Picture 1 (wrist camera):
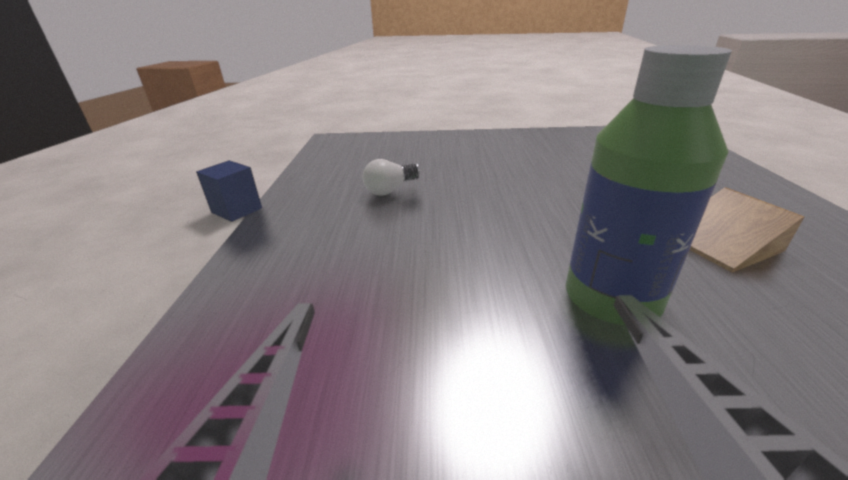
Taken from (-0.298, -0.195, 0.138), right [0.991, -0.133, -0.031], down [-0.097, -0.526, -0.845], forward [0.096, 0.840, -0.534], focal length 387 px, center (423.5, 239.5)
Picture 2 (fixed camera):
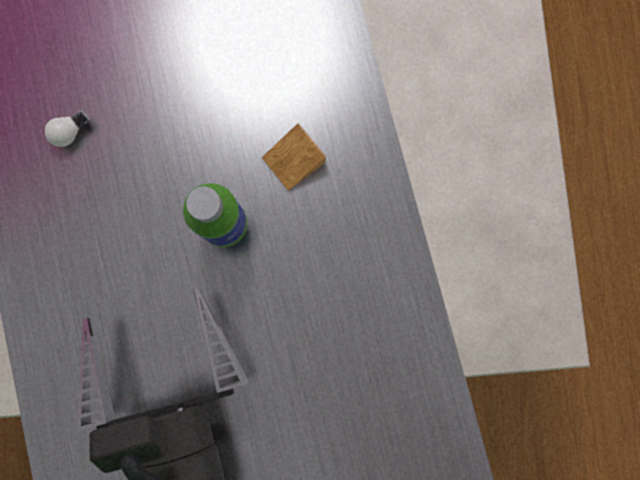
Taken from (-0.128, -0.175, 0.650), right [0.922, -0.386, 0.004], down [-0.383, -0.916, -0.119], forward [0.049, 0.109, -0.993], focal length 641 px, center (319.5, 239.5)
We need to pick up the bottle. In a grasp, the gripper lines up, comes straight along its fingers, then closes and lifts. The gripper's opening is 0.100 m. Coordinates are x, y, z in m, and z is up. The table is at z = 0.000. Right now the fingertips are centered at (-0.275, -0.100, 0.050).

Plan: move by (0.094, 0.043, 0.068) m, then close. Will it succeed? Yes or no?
No
